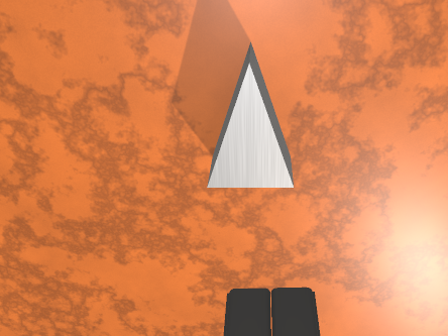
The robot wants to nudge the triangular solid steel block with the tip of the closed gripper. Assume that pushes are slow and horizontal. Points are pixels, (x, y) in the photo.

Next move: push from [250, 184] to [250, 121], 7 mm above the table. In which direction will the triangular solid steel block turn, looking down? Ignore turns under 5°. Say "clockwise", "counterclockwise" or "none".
none
